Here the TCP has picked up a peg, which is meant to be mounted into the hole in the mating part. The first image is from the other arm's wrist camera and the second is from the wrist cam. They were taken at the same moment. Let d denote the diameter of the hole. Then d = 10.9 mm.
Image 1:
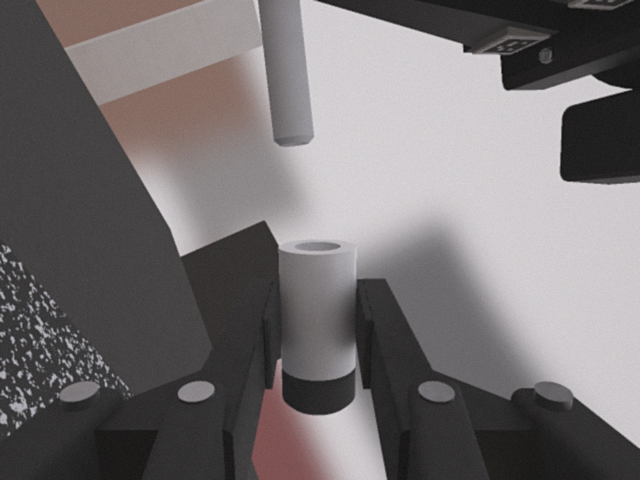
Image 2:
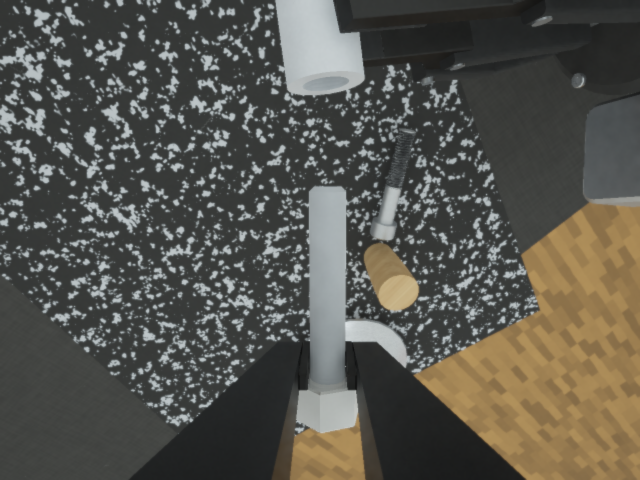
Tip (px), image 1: [294, 144]
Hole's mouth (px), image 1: [317, 246]
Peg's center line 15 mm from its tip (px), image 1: [287, 76]
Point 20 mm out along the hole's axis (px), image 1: [316, 158]
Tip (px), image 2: [327, 186]
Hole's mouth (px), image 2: [325, 84]
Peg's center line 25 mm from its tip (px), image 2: [327, 285]
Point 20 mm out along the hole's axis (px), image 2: [336, 170]
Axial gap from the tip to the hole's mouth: 2.32 cm
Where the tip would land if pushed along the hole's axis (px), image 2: [315, 90]
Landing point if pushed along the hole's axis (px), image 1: [296, 245]
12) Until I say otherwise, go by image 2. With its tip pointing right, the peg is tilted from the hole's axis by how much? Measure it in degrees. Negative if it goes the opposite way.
7
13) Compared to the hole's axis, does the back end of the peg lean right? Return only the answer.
No
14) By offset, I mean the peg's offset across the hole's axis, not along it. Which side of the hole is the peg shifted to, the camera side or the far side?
The far side, 4.2 mm.
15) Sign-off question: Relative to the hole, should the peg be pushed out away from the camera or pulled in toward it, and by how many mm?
In toward the camera, 4.2 mm
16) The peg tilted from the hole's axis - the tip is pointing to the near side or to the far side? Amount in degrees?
3 deg to the near side
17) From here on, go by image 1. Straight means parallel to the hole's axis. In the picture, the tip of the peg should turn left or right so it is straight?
left
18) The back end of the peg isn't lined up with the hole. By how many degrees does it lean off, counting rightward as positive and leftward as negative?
-6°
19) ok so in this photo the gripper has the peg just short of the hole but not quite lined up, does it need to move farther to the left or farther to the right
farther to the right
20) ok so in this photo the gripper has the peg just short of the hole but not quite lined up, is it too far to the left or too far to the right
too far to the left
